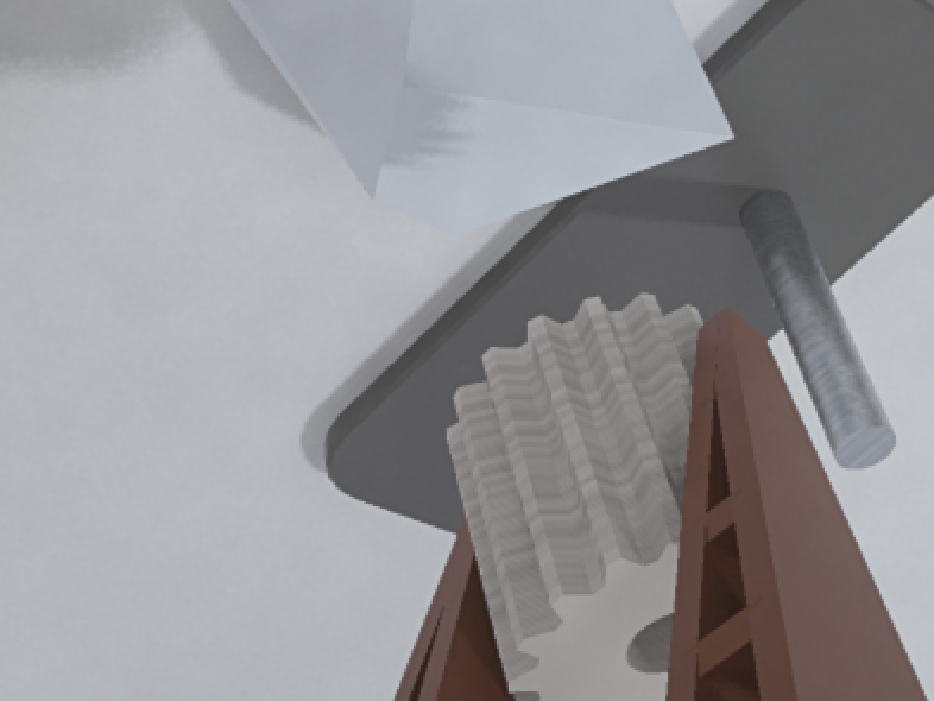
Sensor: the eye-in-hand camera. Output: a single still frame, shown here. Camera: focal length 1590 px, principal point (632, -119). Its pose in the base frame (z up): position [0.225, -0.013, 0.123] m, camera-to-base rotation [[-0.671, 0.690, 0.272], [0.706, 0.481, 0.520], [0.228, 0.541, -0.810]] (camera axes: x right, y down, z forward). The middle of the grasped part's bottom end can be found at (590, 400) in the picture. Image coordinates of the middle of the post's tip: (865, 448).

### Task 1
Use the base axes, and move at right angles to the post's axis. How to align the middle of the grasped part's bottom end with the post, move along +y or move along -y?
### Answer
+y
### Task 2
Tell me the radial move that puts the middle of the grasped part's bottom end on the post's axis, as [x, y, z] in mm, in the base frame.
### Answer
[-0.2, 38.6, 0.0]
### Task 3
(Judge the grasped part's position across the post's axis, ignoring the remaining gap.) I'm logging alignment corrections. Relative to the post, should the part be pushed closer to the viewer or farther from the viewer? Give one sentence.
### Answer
It should be pushed farther from the viewer.
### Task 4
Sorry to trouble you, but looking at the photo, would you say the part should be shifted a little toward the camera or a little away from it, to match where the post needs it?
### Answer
away
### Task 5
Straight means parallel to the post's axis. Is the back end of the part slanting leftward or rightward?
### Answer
It slants rightward.
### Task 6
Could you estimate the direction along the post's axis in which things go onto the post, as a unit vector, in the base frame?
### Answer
[0.00, 0.00, -1.00]
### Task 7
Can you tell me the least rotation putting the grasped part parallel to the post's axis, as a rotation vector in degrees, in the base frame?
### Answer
[2, 3, 0]
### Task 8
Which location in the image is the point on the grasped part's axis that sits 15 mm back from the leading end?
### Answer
(648, 568)
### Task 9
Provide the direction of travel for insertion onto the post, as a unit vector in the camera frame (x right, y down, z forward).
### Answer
[-0.23, -0.54, 0.81]
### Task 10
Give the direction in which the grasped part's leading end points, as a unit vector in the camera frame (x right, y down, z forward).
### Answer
[-0.29, -0.52, 0.80]
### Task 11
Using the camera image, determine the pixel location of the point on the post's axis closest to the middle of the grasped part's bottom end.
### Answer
(901, 532)
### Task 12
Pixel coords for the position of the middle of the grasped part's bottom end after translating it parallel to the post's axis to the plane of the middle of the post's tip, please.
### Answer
(567, 310)
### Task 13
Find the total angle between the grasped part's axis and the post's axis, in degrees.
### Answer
4 degrees
